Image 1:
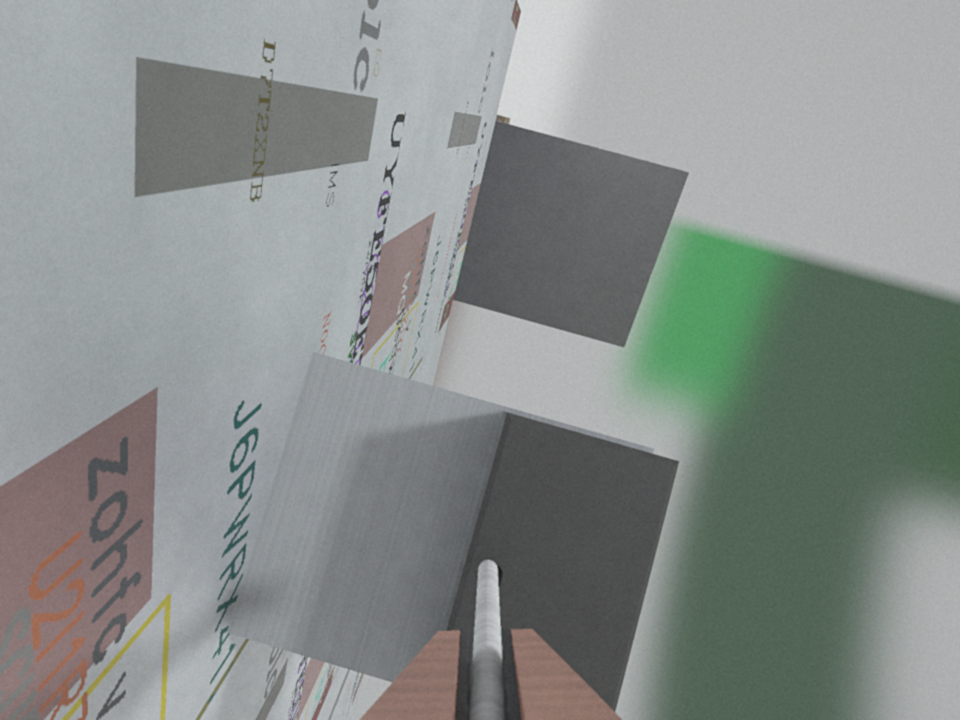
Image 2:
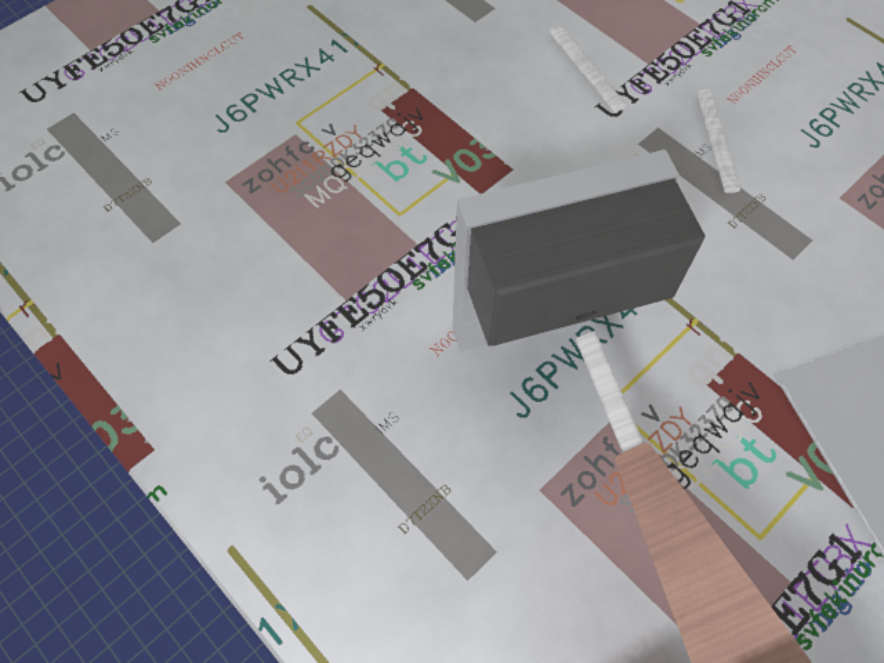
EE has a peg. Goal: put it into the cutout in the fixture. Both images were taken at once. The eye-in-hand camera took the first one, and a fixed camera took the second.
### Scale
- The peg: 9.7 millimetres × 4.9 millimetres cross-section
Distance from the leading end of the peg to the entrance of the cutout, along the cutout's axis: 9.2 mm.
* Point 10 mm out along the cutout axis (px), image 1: (490, 594)
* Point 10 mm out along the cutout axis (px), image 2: (594, 333)
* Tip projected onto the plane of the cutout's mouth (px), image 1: (487, 568)
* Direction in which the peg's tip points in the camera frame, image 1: [0.02, 0.08, 1.00]

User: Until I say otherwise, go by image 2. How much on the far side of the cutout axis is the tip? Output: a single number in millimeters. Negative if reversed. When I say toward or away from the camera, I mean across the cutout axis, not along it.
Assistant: 1
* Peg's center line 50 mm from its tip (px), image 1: (487, 663)
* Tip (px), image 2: (585, 336)
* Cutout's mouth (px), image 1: (490, 582)
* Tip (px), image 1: (488, 578)
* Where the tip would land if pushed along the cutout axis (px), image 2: (578, 318)
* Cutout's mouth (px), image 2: (585, 315)

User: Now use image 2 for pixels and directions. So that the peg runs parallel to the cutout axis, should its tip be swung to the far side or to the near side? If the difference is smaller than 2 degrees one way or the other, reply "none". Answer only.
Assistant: none

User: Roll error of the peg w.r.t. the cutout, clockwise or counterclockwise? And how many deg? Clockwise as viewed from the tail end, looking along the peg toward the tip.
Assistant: Counterclockwise, 17 degrees

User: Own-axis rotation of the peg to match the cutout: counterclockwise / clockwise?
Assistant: Clockwise

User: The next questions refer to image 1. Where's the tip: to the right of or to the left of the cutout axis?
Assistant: Left
